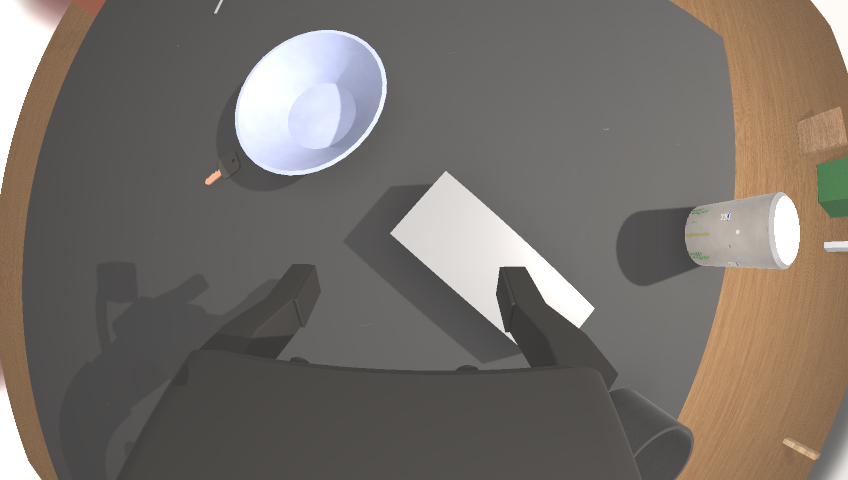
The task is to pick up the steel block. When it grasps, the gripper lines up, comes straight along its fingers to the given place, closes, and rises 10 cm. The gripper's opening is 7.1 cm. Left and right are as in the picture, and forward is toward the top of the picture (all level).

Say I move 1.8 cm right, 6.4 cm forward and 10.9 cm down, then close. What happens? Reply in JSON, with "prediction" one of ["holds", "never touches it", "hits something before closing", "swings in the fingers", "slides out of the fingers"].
{"prediction": "slides out of the fingers"}

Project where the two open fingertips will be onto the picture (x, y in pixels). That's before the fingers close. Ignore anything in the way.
(395, 178) and (491, 179)
